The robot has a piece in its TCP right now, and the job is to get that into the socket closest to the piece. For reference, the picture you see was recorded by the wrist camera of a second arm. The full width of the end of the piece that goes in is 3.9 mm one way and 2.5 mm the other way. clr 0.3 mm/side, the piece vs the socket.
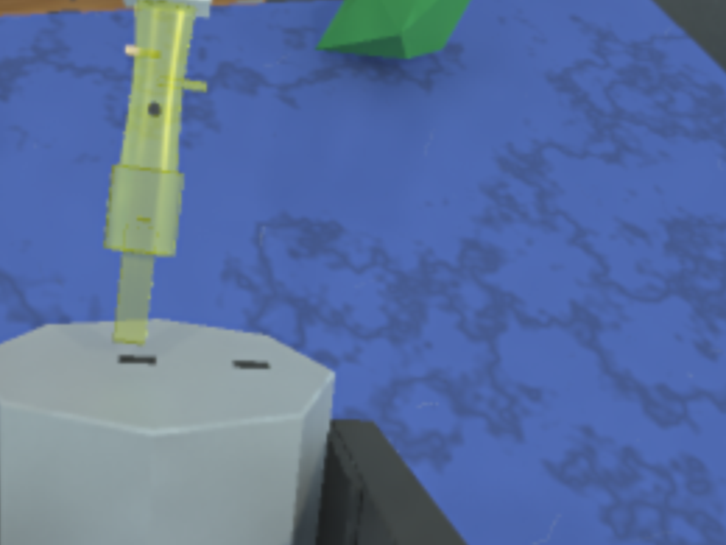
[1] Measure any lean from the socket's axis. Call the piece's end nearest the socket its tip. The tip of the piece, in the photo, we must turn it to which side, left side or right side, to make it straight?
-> right

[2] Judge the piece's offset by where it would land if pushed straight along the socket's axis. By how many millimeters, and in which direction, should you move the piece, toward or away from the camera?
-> 2.6 mm away from the camera

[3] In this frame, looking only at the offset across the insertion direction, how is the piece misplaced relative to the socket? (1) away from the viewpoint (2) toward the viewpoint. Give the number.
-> 2

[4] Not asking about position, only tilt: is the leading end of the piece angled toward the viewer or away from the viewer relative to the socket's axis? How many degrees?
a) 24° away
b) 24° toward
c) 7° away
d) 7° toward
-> d

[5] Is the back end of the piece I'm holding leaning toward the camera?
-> No.

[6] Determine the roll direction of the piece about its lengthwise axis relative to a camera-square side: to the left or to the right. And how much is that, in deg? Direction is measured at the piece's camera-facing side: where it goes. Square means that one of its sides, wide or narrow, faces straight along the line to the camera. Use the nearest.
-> Unclear from this view: probably between 35° left and 7° right. I'd look again from closer, or from another side.

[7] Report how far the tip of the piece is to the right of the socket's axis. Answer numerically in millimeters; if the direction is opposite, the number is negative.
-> -1.1

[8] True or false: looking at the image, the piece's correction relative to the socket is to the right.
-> True

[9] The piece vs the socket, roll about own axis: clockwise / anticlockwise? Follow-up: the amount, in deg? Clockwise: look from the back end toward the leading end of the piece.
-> Unclear from this view: probably between 26° clockwise and 16° anticlockwise. I'd look again from closer, or from another side.

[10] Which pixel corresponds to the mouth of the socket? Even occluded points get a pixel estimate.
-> [137, 359]

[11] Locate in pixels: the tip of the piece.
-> [129, 342]

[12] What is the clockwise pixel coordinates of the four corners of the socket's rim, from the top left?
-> [120, 355], [154, 357], [154, 363], [119, 362]

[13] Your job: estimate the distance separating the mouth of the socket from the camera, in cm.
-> 10.8 cm

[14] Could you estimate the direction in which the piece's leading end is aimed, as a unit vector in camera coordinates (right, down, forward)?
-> [-0.12, 0.99, 0.12]

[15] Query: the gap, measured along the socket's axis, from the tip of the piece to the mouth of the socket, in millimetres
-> 3.1 mm

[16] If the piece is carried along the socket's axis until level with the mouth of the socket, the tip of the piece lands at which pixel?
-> [128, 365]

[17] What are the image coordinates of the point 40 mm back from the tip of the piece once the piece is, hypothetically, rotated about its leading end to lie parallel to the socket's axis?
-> [143, 7]

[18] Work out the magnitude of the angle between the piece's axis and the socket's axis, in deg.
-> 8°
